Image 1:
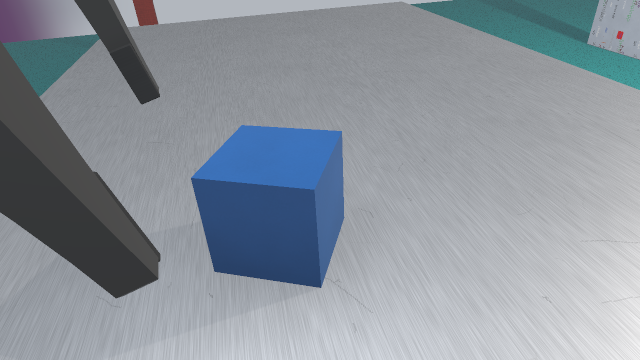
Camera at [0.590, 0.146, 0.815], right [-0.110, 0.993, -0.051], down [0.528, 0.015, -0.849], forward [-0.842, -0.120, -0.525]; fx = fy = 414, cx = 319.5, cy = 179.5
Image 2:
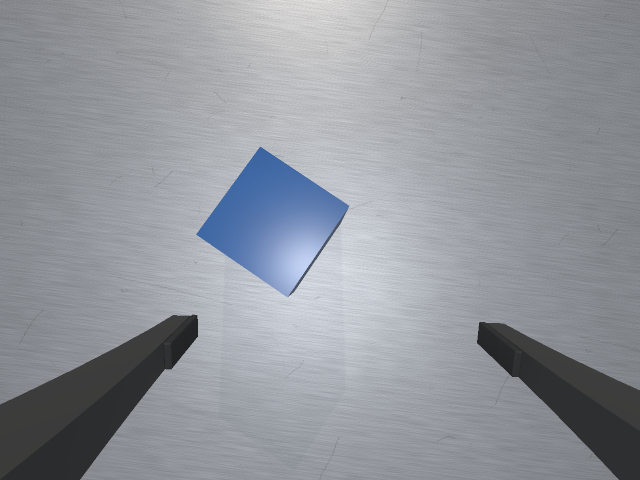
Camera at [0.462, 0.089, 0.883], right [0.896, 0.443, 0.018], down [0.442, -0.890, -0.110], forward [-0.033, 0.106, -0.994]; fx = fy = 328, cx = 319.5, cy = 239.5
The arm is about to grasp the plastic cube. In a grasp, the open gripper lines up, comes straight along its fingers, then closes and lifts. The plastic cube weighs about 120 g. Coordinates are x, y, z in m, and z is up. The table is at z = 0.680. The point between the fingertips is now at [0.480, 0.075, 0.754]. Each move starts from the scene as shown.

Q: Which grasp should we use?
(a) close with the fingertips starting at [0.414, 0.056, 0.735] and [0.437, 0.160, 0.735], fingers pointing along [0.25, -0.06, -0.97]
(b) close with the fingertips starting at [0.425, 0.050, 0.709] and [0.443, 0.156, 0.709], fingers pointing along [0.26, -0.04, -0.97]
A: (b)
